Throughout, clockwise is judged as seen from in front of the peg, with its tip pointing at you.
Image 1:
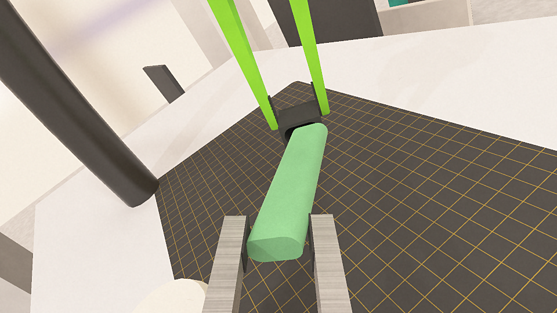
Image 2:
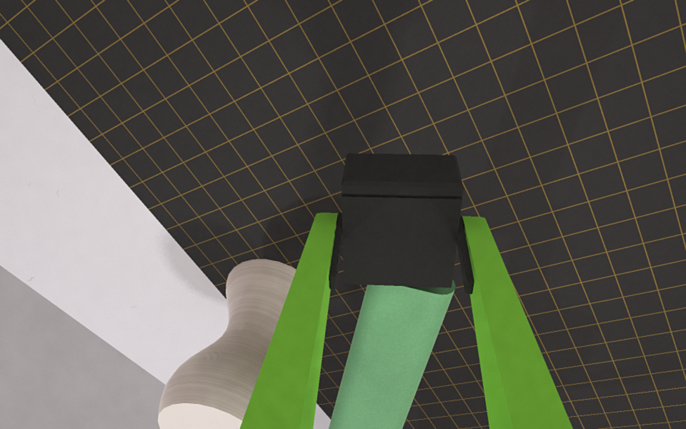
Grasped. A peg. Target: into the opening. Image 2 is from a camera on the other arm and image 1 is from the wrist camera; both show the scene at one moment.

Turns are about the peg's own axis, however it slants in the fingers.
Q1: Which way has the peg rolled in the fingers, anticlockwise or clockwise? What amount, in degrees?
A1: 20.4° clockwise

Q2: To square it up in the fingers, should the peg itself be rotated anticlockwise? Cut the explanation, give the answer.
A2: Yes
